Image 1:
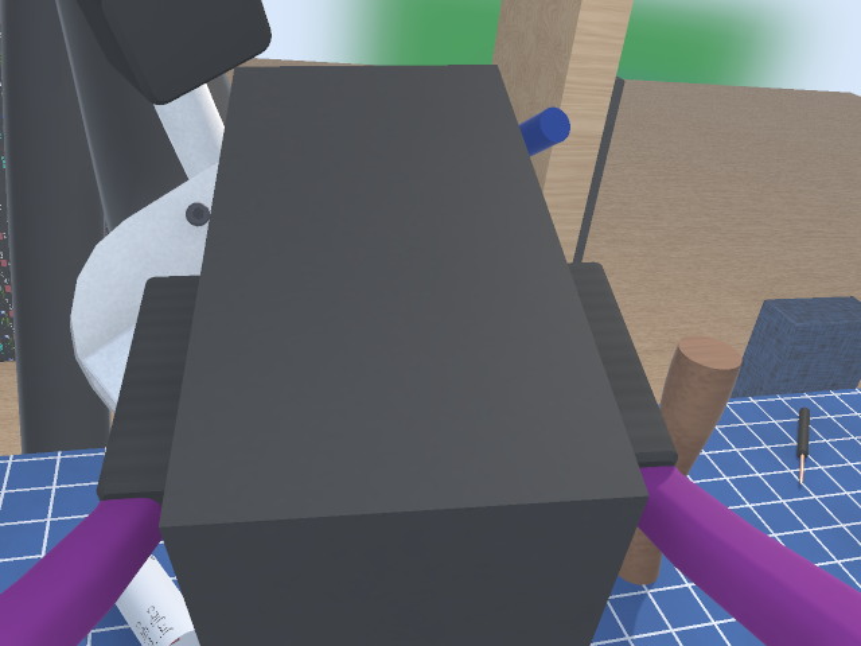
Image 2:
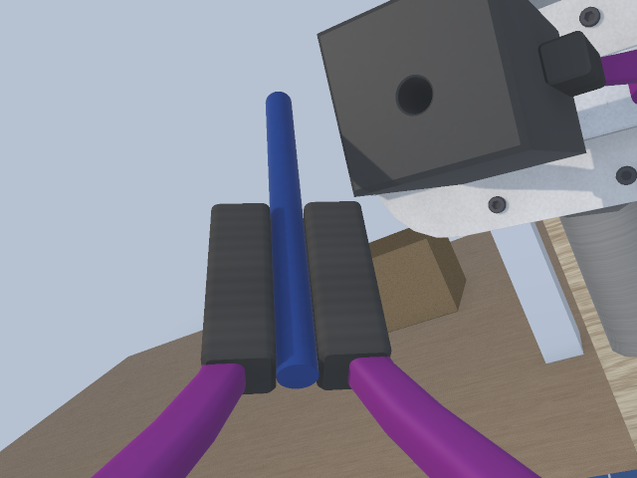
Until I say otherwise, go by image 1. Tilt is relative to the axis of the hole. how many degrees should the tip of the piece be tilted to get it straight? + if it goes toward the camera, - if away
-42°
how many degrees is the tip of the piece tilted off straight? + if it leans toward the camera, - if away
+42°
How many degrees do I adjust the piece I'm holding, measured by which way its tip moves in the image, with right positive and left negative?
-30°
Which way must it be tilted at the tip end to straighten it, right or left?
left
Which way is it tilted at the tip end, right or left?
right
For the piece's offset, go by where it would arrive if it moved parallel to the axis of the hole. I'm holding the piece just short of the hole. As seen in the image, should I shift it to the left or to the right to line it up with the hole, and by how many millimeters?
To the left, 22.4 mm
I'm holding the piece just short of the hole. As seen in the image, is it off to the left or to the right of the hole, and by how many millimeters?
To the right, 22.4 mm
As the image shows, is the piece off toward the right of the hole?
Yes
